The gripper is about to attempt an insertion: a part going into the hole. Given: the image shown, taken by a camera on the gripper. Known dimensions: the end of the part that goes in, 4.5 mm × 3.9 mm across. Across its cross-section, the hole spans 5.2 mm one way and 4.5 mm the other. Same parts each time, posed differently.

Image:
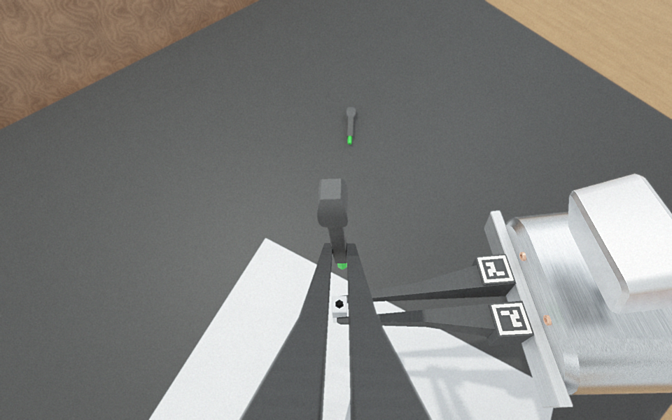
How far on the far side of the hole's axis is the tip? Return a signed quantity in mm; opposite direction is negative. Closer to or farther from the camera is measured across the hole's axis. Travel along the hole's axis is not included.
2.0
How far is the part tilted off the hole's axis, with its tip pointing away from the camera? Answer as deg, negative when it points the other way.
0
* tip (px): (342, 265)
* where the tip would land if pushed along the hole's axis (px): (343, 300)

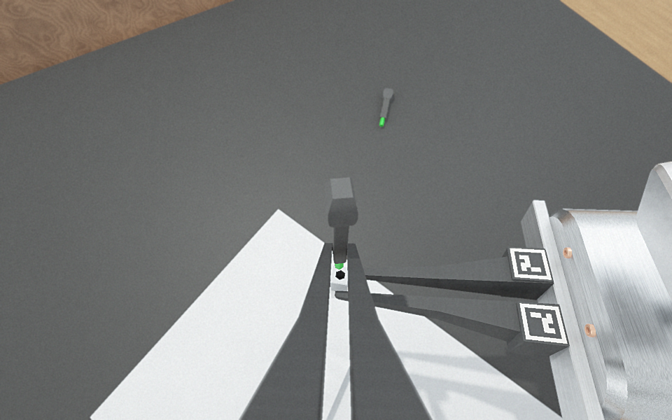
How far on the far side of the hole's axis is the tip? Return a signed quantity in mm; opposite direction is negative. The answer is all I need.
-3.8
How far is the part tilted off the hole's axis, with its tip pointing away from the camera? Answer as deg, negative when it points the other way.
0
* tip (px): (339, 265)
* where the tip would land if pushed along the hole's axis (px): (338, 282)

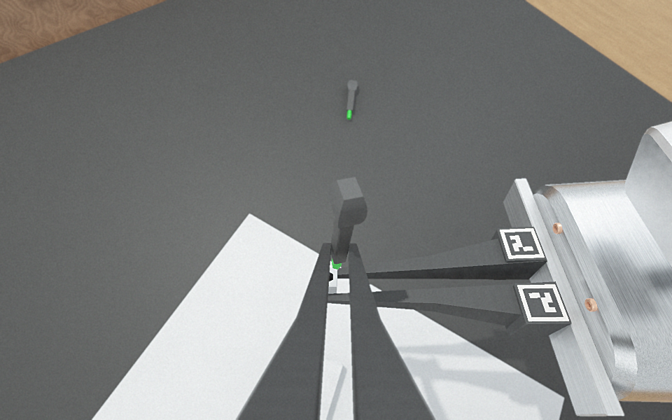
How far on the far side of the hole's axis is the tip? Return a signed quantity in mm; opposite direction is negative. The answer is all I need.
1.8
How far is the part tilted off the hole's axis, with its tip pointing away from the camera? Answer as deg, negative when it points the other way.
0
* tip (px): (336, 265)
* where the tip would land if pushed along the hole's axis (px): (335, 273)

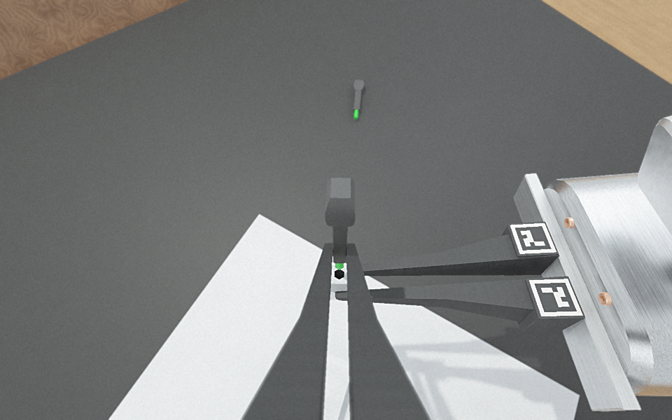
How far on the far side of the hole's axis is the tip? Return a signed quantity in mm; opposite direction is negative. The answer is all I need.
0.0
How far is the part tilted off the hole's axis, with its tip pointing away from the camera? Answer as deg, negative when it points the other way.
0
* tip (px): (339, 265)
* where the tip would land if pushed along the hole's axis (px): (339, 274)

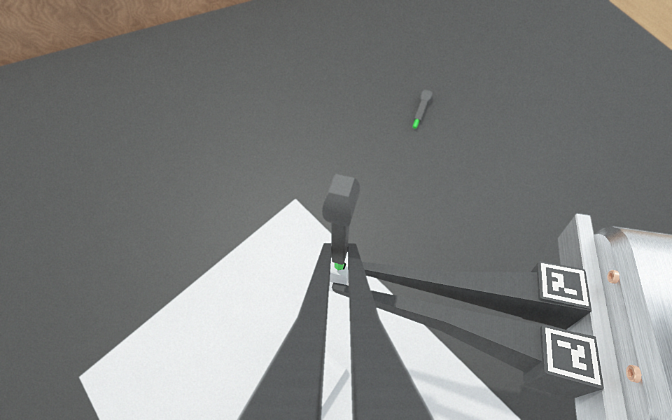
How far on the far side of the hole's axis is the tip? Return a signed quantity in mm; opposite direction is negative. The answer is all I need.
-2.0
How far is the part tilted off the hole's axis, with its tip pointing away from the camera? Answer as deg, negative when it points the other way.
0
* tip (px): (339, 266)
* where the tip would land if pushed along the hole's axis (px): (339, 269)
